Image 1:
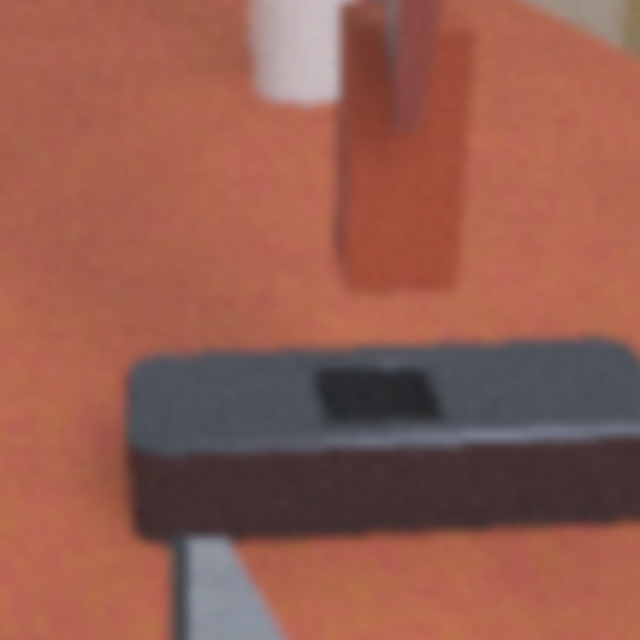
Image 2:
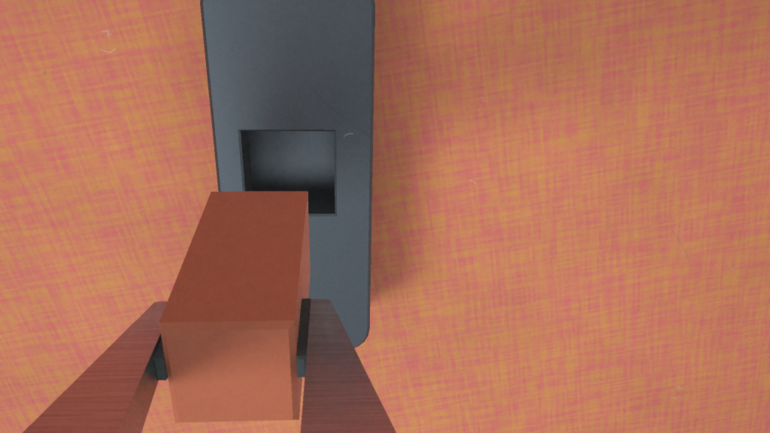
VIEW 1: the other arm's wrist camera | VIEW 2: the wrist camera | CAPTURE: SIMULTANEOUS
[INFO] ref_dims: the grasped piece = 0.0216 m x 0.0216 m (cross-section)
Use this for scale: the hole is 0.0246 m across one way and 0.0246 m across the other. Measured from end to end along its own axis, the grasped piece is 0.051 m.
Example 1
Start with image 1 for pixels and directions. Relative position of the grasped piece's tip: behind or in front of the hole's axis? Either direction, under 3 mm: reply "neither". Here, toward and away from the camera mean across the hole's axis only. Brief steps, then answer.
Image 1: tip at [392, 271], hole at [376, 391]
Image 2: tip at [262, 231], hole at [289, 174]
Let g be the gap along the axis, d the offset away from image 1's camera, and s the offset to the right in image 1
s ≈ 2.4 mm
In image 1 it looks 23.9 mm out along the axis: 0.88 g + 0.48 d = 23.9
In image 2 it looks -3.8 mm across the axis (right is positive): 1.0 d + 0.03 s = -3.8
Solving: g = 29.3 mm, d = -3.9 mm
=> In front
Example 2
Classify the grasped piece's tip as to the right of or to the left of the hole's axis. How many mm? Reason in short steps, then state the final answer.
Tip at [392, 271], hole at [376, 391]
Gap along the axis ≈ 29.3 mm
Pushed straight in, it lands at [387, 400]
Its miss has a component of 11.3 px to the right
Scale that way ≈ 4.81 px/mm
Offset = 11.3 / 4.81 = 2.3 mm
=> Right, 2.3 mm
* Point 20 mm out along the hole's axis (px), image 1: [379, 305]
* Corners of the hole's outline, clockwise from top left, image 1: [312, 366], [424, 362], [445, 418], [325, 423]
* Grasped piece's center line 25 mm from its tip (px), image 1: [398, 149]
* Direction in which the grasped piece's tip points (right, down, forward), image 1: [0.00, 0.88, 0.47]
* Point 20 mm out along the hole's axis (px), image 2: [283, 207]
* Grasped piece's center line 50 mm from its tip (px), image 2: [232, 374]
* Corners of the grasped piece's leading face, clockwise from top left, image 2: [216, 193], [303, 193], [306, 266], [224, 267]
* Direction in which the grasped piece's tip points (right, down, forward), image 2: [-0.06, -0.46, 0.88]
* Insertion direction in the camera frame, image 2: [-0.06, -0.46, 0.89]
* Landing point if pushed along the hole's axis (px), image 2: [274, 180]
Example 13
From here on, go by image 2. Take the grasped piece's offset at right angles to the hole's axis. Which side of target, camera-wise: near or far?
Far.
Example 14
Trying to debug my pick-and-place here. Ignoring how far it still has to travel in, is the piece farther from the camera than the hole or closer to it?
Farther
